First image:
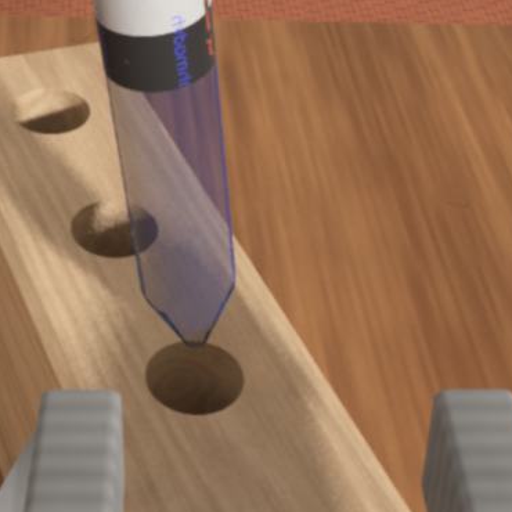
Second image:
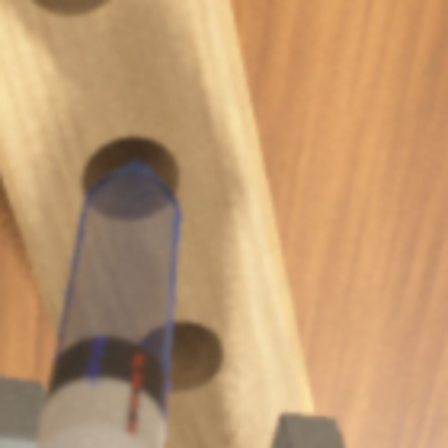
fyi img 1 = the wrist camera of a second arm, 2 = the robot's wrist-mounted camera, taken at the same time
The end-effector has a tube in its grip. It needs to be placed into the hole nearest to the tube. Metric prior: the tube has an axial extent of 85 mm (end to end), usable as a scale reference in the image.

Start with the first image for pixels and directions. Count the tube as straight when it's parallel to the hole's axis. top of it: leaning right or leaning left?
left
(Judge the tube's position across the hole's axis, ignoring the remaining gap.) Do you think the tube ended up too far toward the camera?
No
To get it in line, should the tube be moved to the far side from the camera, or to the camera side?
To the camera side, 3.2 mm.
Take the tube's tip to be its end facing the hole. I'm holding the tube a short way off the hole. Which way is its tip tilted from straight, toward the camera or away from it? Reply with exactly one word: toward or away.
away
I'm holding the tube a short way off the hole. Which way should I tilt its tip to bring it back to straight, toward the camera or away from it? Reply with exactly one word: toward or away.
toward
